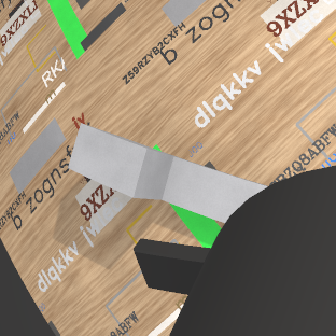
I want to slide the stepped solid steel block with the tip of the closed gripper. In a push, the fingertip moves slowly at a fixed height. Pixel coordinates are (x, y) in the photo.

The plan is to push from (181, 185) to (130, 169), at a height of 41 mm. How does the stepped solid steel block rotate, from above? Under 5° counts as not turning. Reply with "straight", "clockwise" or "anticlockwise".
straight
